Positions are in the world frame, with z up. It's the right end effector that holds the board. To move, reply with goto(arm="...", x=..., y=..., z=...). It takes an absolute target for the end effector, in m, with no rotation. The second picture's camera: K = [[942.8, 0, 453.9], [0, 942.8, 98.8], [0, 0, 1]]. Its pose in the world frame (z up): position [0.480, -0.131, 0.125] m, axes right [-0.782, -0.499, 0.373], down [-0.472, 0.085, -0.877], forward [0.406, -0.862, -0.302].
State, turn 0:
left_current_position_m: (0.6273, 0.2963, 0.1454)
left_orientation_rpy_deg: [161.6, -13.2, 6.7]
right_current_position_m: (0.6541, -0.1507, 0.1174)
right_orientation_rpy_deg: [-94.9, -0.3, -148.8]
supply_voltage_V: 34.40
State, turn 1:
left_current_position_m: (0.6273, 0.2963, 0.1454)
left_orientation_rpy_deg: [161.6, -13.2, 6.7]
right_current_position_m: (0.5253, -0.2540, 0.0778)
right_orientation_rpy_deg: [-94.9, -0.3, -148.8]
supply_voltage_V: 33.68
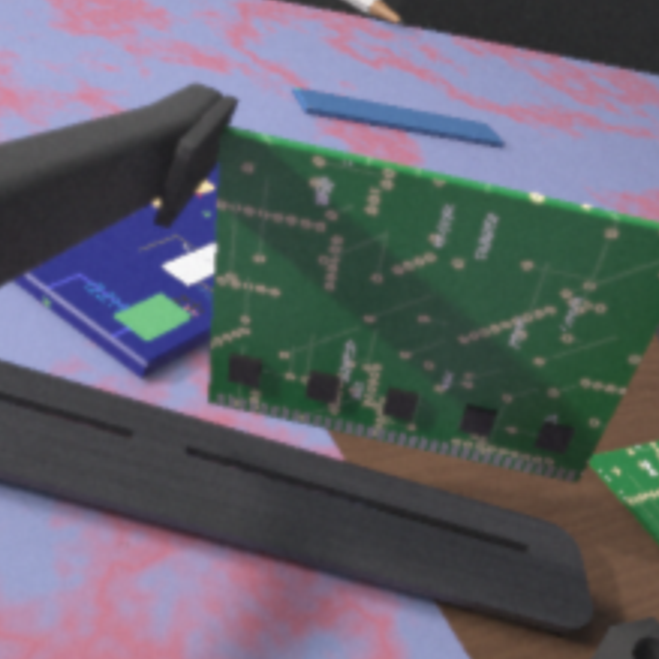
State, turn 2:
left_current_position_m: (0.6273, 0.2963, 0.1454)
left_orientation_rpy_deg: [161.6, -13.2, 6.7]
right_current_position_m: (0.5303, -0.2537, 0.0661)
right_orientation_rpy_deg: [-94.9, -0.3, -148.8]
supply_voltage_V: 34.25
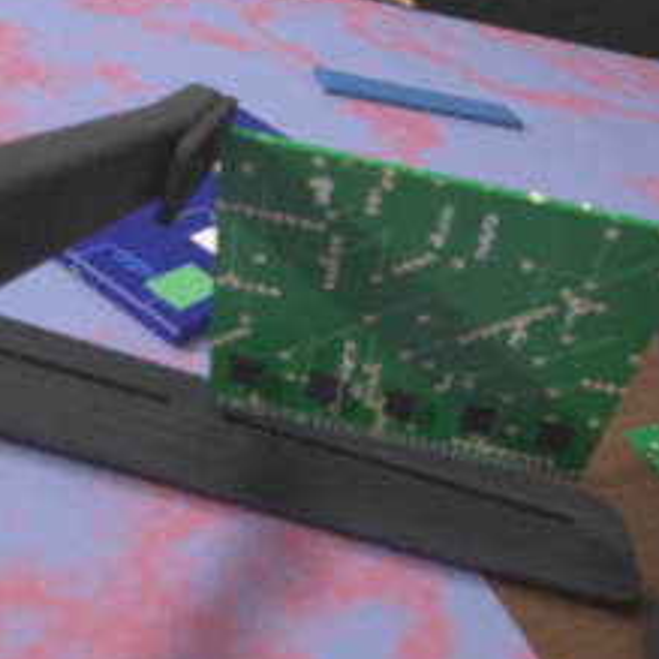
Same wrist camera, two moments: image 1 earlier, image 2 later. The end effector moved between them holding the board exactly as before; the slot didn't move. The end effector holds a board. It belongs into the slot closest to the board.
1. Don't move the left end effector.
goto(arm="left", x=0.6273, y=0.2963, z=0.1454)

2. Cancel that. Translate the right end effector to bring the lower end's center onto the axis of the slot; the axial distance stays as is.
goto(arm="right", x=0.5267, y=-0.2565, z=0.0661)
